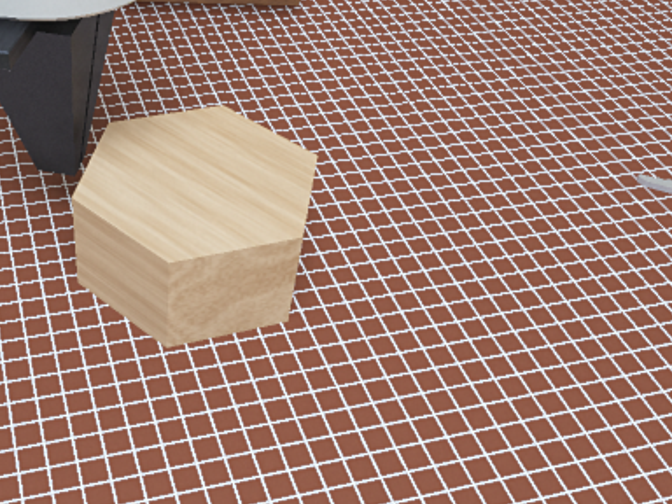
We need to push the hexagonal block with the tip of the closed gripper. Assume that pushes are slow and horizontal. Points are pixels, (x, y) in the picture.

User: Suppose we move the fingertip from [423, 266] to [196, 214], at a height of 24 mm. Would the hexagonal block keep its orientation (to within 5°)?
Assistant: Yes.
